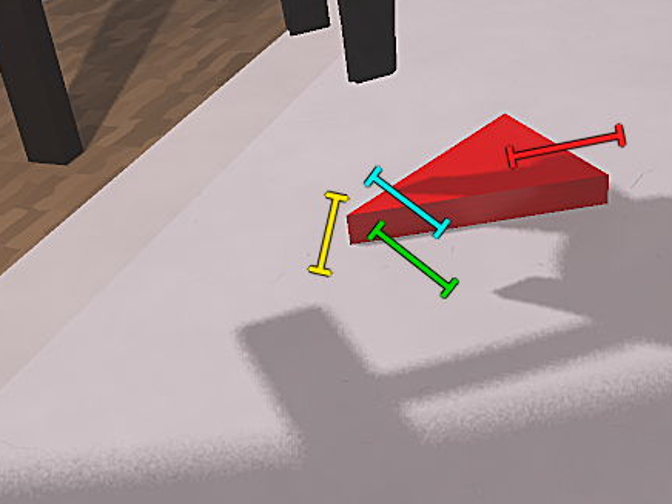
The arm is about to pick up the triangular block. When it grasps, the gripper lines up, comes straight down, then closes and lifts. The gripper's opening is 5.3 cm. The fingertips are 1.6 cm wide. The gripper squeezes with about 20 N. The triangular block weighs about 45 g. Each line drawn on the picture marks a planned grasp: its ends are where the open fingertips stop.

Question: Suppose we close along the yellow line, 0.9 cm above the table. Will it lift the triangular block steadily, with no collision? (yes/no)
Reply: no
